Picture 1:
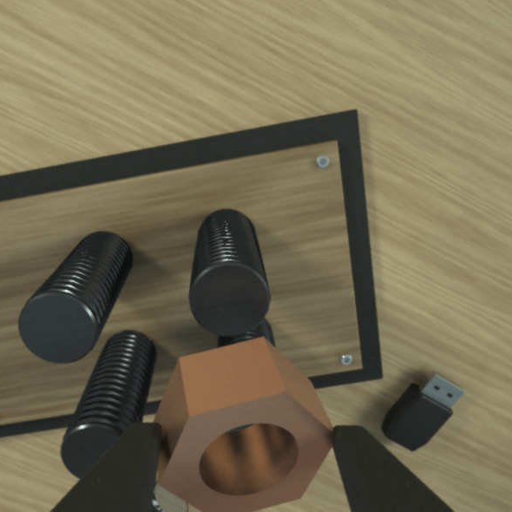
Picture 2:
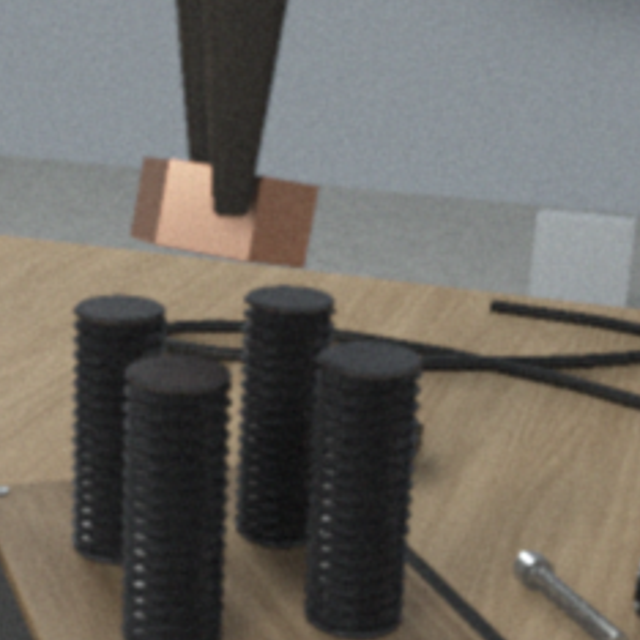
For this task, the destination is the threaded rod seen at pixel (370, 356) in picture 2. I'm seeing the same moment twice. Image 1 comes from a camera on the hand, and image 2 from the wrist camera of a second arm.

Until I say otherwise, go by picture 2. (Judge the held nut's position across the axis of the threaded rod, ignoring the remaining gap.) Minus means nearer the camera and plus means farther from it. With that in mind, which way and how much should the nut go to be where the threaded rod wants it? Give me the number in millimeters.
-30.1 mm
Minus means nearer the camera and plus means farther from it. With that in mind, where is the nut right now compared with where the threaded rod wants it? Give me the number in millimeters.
+30.1 mm
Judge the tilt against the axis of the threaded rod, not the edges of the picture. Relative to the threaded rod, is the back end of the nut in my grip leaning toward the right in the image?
Yes
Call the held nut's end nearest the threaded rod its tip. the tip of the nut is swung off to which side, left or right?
left
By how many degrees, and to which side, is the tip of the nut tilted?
8° to the left
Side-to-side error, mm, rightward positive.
-31.1 mm
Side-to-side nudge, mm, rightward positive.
31.1 mm
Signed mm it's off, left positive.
31.1 mm
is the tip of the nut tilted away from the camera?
no
